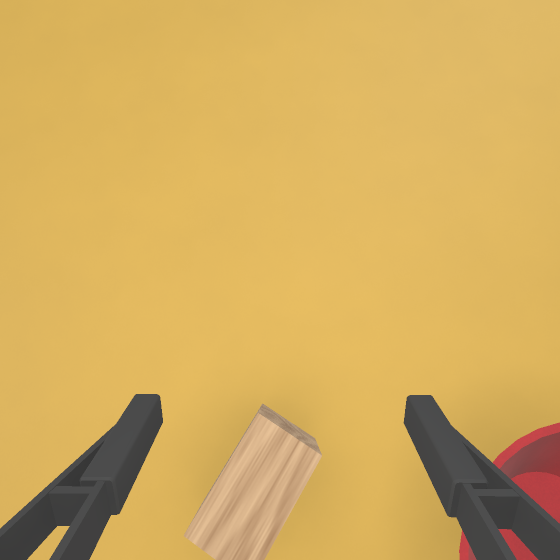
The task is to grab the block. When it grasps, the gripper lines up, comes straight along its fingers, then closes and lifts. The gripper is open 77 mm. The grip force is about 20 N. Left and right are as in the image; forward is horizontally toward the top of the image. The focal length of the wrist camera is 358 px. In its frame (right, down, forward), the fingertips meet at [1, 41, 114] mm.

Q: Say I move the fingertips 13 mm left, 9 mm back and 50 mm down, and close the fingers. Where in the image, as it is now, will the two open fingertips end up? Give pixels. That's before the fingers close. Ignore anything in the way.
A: [167, 415] and [339, 416]

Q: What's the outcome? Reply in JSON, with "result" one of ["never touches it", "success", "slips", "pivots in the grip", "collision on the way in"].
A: {"result": "slips"}
